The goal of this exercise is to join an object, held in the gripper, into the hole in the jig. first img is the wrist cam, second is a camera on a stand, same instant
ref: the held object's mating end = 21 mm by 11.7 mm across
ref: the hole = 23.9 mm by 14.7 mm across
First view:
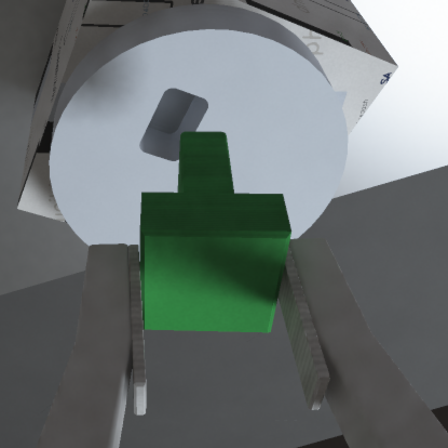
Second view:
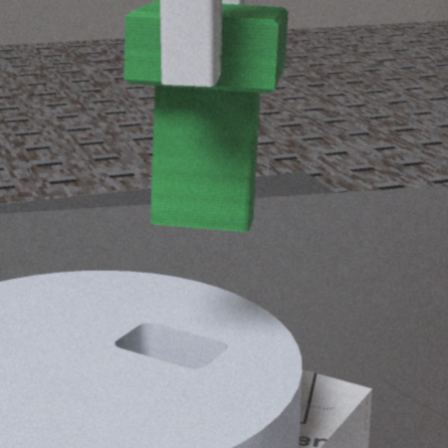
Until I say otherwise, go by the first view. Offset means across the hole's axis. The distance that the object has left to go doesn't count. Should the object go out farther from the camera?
Yes
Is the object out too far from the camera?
No
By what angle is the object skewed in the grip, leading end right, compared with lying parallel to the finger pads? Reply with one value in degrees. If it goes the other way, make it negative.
+4
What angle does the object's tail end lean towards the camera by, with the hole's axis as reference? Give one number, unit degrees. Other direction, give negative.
+2
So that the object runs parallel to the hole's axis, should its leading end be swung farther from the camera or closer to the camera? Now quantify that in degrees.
2° closer
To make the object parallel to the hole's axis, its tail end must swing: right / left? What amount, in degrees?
4° right
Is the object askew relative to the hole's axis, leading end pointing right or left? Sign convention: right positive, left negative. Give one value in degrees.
+4
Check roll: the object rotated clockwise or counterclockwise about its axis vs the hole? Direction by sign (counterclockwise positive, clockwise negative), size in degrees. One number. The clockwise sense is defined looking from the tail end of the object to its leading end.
+23
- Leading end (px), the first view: [201, 166]
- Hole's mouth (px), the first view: [173, 126]
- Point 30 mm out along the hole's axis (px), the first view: [181, 185]
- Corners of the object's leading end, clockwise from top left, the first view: [180, 131], [227, 131], [220, 199], [177, 198]
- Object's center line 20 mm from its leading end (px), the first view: [204, 213]
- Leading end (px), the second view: [202, 220]
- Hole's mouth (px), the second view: [171, 344]
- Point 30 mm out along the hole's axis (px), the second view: [170, 221]
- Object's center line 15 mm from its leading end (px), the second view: [205, 152]
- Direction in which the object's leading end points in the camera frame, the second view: [-0.05, 0.97, 0.25]
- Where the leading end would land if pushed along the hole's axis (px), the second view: [201, 356]
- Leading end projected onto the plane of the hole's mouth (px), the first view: [189, 103]
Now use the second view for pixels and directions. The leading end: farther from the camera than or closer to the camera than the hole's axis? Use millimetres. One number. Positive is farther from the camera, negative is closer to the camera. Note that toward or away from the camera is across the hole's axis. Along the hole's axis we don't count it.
-5.7
